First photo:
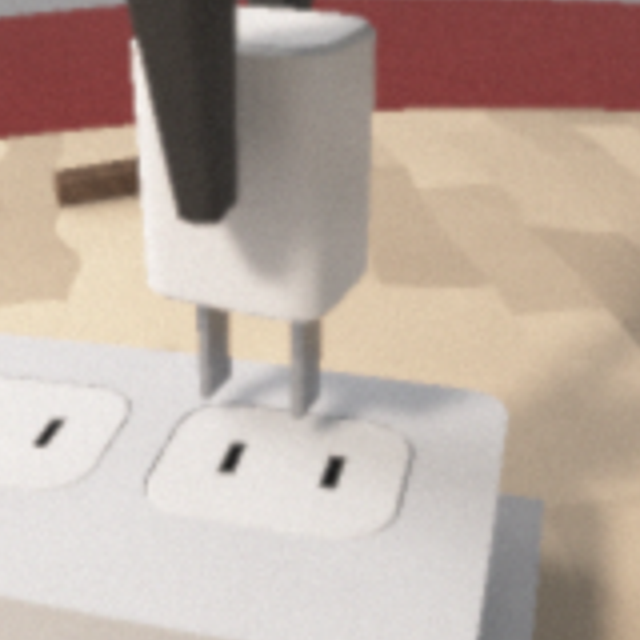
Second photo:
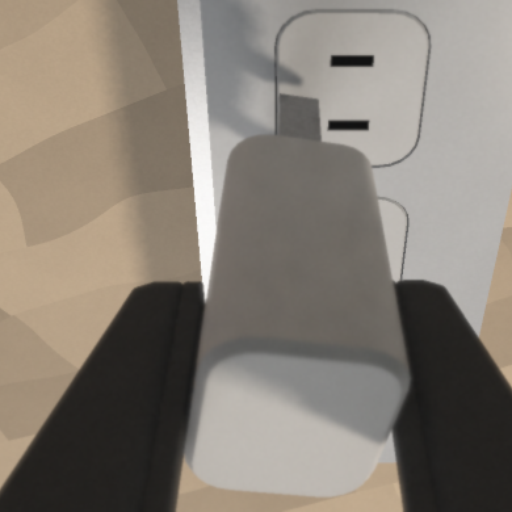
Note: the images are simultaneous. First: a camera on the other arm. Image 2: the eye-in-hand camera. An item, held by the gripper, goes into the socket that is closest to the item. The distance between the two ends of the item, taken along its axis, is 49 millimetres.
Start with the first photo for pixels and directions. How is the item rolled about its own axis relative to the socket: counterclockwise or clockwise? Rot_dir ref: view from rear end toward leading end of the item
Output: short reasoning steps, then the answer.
Across its leading end, its midline runs from (211, 387) to (310, 410)
Matched to the socket, that would run from (207, 392) to (313, 406)
So it's rolled about 10° clockwise
Answer: clockwise

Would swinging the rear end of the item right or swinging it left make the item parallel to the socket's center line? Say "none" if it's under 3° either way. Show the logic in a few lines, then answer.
Leading end at (260, 399)
30 mm back along its center line: (257, 180)
If it were straight, that would be at (256, 180)
The difference has a component of 1.0 px right
At about 8.68 px/mm, that's 1.0 / 8.68 = 0.1 mm
Its rear end leans asin(0.1 / 30) = 0° that way
Answer: none

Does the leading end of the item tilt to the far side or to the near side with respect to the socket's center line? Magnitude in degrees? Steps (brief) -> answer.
If it were straight, the item would be seen about 58° from end-on
It's seen about 58° from end-on
Its rear end leans 58 - 58 = 0°
Answer: 0°

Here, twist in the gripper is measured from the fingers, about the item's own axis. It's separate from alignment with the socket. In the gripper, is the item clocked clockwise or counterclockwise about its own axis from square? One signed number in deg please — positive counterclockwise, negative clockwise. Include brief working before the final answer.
Across its leading end, its midline runs from (211, 387) to (310, 410)
Square in the fingers, that would run from (207, 392) to (313, 406)
So it's rolled about 10° clockwise
Answer: -10

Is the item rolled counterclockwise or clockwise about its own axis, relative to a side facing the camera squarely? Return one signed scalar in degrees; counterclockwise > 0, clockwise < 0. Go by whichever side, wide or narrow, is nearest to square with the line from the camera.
-25

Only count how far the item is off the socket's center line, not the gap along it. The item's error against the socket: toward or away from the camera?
Away

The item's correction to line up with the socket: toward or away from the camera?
Toward
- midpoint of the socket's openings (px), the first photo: (282, 464)
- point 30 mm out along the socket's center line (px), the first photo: (281, 238)
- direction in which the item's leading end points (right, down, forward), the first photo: [0.02, 0.78, 0.62]
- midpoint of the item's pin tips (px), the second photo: (291, 130)
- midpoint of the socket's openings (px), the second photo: (350, 94)
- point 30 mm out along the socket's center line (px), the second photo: (372, 227)
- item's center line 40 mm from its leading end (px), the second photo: (292, 350)
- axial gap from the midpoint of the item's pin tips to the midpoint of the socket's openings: 2.8 mm
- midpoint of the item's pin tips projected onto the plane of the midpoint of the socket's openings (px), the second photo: (291, 120)
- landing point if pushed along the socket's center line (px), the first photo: (260, 417)

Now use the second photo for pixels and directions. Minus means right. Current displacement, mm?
10.2 mm

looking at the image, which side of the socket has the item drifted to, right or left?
left
